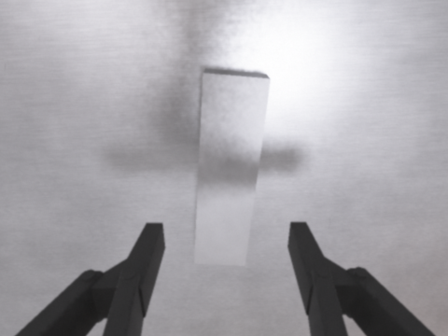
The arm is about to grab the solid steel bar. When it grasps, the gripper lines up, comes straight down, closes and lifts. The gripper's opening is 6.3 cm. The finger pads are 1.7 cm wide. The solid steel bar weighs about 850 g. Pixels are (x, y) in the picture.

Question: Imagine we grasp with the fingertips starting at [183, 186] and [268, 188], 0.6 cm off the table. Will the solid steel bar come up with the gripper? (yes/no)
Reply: yes
